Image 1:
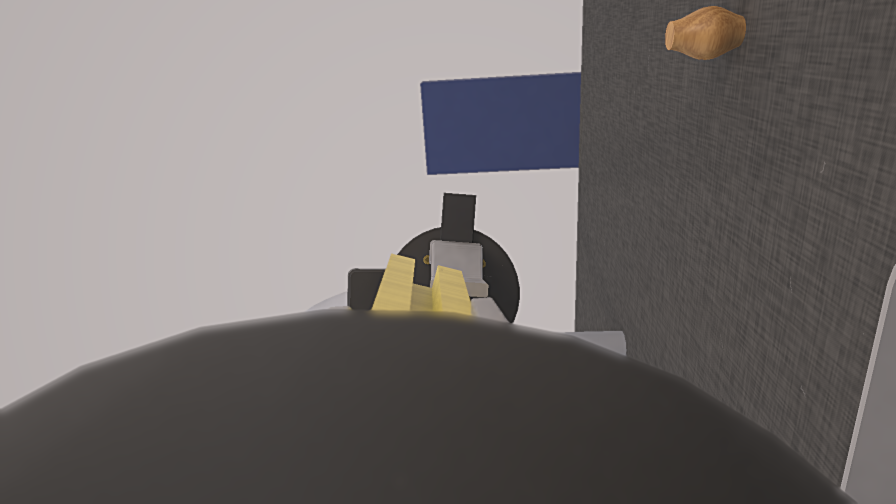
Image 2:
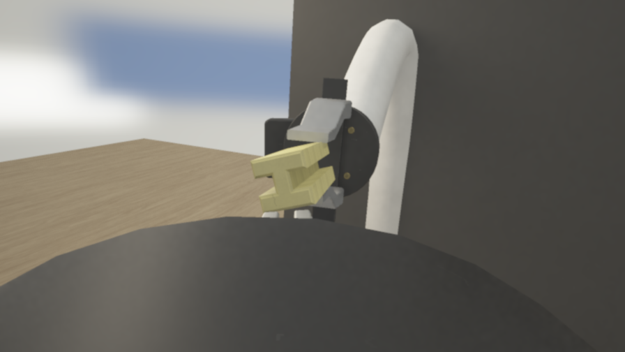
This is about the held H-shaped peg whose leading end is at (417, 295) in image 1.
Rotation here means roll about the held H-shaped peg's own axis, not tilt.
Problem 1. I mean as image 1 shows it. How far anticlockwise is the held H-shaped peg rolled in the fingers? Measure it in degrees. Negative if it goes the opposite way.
-17.7
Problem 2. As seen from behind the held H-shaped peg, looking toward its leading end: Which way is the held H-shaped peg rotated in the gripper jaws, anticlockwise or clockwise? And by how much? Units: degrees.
clockwise, 17.7°
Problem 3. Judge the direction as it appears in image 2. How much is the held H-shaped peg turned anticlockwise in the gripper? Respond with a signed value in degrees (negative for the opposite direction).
17.7
